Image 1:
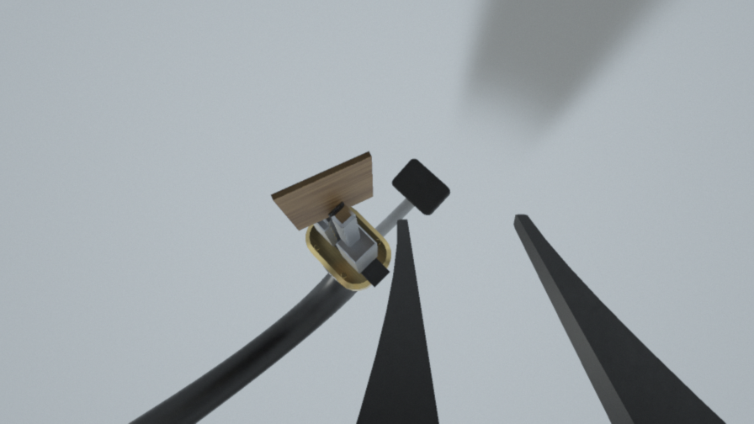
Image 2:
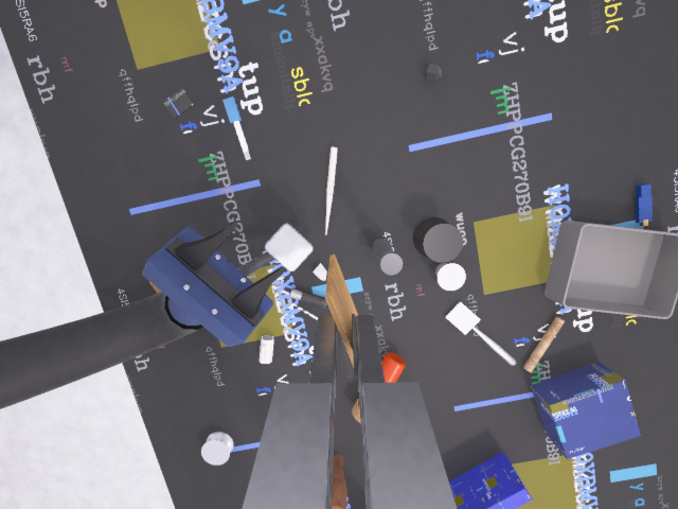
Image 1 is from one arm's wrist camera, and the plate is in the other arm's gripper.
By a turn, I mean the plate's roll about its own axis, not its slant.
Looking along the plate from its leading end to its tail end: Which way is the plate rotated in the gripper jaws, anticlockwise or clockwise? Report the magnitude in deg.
19 deg clockwise
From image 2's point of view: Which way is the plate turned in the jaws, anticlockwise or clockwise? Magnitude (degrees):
19 deg anticlockwise
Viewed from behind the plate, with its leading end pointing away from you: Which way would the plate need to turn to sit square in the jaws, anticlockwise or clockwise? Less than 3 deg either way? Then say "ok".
Clockwise
